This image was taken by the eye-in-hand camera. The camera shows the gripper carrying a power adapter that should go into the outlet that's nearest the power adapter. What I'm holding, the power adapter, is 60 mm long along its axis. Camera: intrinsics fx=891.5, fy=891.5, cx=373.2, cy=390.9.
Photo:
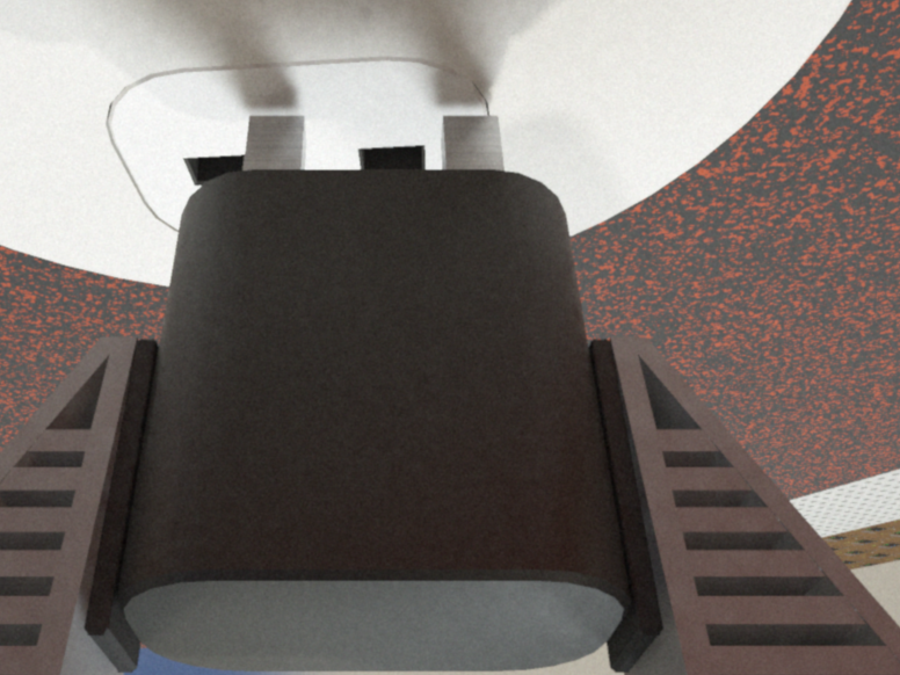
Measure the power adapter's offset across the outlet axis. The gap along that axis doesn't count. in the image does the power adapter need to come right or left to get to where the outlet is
left
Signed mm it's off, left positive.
-8 mm
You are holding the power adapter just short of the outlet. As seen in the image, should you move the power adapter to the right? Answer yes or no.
No
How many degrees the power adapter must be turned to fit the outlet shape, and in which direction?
4° counterclockwise
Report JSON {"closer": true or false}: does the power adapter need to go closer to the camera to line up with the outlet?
{"closer": false}
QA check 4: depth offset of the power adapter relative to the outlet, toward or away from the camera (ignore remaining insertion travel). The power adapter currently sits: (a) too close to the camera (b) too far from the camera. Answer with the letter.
a
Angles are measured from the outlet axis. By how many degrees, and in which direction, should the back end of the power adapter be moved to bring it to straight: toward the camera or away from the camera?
12°, away from the camera
